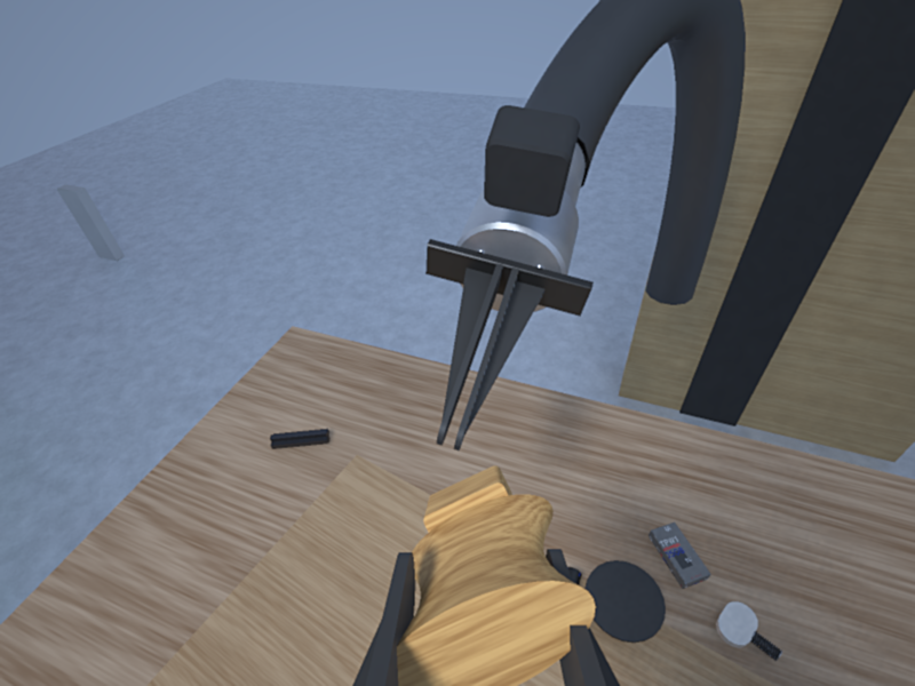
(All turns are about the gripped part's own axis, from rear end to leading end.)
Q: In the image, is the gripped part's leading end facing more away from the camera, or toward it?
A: away
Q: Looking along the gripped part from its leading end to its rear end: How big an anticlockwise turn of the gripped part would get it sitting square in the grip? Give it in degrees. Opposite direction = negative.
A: +23.7
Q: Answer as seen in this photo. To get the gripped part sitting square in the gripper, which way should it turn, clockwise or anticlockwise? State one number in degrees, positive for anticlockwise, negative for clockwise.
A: -23.7
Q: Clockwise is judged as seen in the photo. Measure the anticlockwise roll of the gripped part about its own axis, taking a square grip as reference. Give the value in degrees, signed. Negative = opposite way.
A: +23.7
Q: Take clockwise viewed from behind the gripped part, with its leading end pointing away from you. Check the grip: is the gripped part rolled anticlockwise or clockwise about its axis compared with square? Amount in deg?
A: 23.7° anticlockwise
